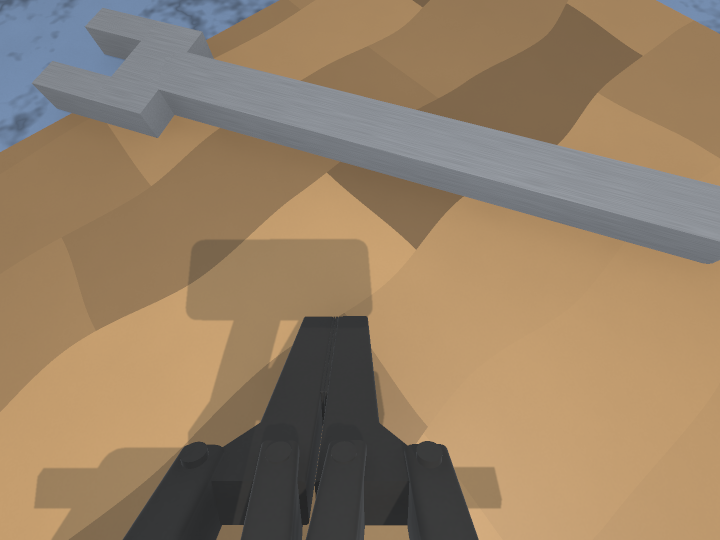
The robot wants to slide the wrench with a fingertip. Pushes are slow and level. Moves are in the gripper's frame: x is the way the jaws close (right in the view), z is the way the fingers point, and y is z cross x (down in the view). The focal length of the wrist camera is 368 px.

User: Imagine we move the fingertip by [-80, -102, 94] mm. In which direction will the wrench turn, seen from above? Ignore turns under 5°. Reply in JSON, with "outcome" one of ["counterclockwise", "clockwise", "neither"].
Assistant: {"outcome": "clockwise"}

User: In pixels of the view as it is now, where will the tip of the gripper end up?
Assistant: [175, 45]

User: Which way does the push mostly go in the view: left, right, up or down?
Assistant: up

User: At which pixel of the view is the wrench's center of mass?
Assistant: [334, 125]

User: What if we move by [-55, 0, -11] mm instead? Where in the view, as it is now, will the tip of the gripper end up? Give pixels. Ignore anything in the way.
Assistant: [152, 351]

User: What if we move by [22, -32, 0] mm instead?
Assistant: [406, 237]
